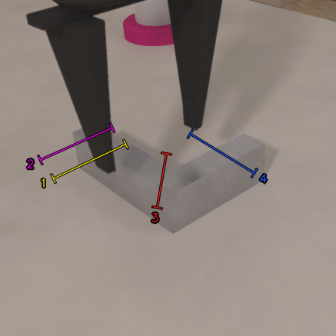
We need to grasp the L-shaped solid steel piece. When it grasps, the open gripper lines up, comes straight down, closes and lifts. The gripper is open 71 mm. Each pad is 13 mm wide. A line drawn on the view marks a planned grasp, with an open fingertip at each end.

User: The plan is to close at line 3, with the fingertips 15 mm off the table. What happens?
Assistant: A finger hits the L-shaped solid steel piece on the way in.
